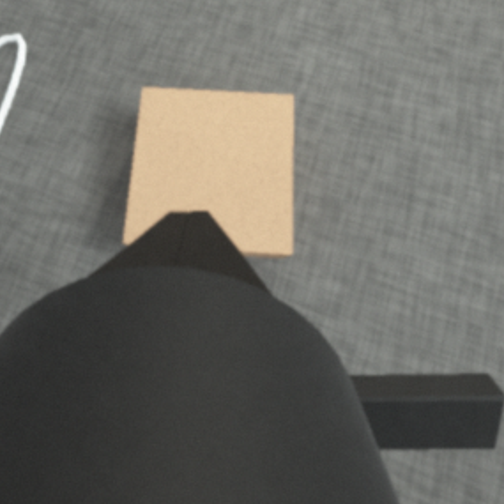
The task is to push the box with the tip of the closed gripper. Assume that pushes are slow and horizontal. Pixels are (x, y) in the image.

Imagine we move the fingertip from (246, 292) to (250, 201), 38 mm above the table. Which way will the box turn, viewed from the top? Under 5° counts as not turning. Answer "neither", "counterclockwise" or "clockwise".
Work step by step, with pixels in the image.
In the image, it goes mostly up.
The center of mass is at (212, 174). Projected to the push's height, it's at (212, 168).
The push's line passes right of the center of mass.
Pushing up, right of the center of mass, turns it counterclockwise.
Answer: counterclockwise
